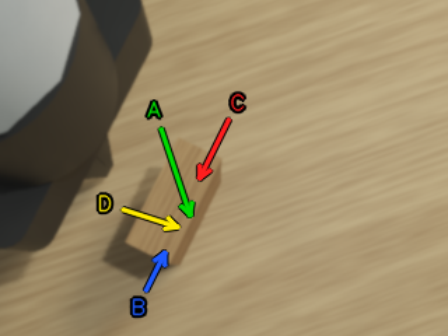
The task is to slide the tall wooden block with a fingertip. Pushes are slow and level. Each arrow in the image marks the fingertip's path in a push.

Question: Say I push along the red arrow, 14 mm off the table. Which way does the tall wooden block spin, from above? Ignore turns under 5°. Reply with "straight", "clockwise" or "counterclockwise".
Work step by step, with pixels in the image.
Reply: The push goes from (228, 119) to (199, 178).
In the image, it goes mostly down.
The center of mass is at (179, 208). Projected to the push's height, it's at (182, 213).
The push's line passes through the center of mass.
Pushing down, through the center of mass, slides it with almost no turn.
Answer: straight
